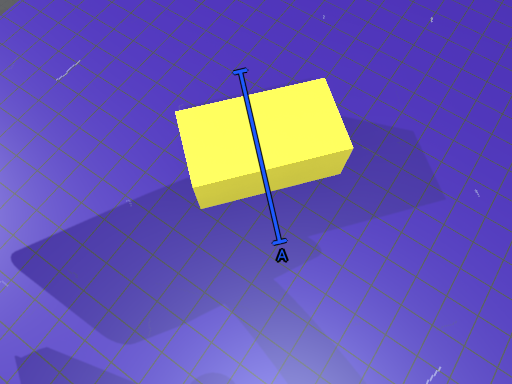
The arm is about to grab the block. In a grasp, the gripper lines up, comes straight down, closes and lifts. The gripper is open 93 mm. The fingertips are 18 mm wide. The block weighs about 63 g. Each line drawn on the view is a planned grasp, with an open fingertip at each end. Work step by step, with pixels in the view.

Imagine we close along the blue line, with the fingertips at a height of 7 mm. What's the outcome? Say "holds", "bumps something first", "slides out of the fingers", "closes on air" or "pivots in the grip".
Open fingertips: (240, 71) and (279, 241)
Way in: clear.
The fingers overlap it by 20 mm from their tips.
Width at the pads: 37 mm
Once gripped, the pads press on it head-on.
Weight: about 63 g
Center of mass: (262, 144), 2 mm horizontally from the middle of where it's gripped
The pads can hold that.
Answer: holds
